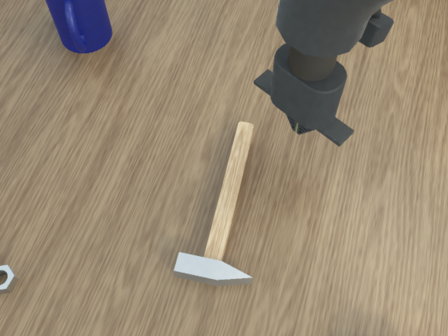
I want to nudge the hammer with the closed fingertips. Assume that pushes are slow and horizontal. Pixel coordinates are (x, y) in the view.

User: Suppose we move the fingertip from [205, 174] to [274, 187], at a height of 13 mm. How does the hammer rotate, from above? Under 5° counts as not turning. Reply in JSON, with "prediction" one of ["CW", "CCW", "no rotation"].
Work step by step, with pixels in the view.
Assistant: In the view, it goes mostly right.
The center of mass is at [210, 259].
The push's line passes above the center of mass.
Pushing right, above the center of mass, turns it clockwise.
Answer: {"prediction": "CW"}
